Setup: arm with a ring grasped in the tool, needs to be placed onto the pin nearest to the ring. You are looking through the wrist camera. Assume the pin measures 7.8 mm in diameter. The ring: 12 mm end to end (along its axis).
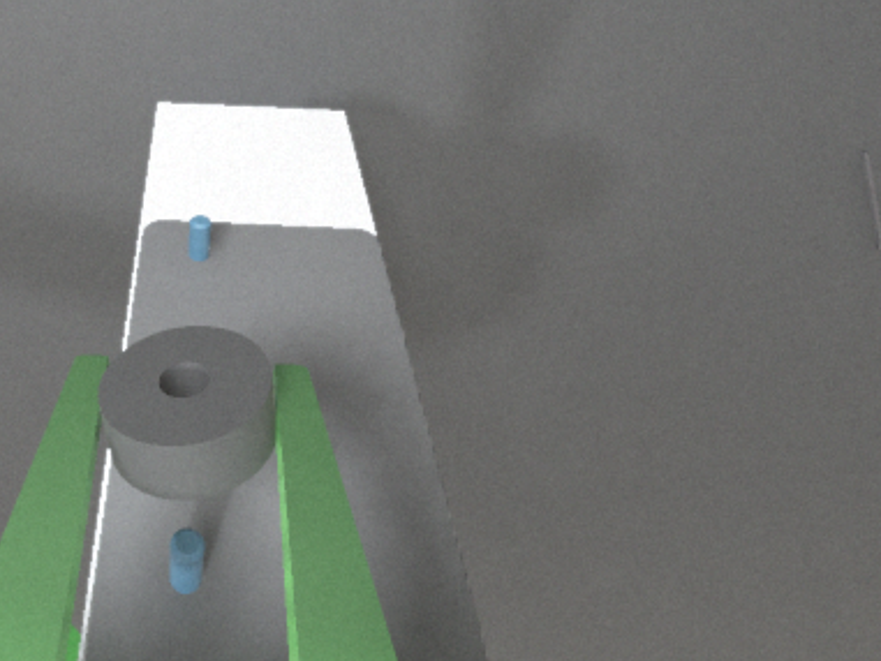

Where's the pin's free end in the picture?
(187, 542)
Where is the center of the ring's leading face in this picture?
(193, 431)
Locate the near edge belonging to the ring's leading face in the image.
(186, 502)
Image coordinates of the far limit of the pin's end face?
(188, 530)
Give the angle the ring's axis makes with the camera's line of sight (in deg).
46
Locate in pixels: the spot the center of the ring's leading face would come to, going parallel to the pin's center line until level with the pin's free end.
(186, 555)
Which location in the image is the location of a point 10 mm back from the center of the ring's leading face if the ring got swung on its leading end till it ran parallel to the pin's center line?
(195, 398)
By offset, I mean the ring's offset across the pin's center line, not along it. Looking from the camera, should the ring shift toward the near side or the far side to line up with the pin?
Far side
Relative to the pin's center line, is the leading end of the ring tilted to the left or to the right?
Right
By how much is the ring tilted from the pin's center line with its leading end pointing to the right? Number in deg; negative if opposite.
10
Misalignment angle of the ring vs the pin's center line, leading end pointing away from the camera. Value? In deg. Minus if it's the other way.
-13
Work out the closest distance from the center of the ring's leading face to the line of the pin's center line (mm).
2.8
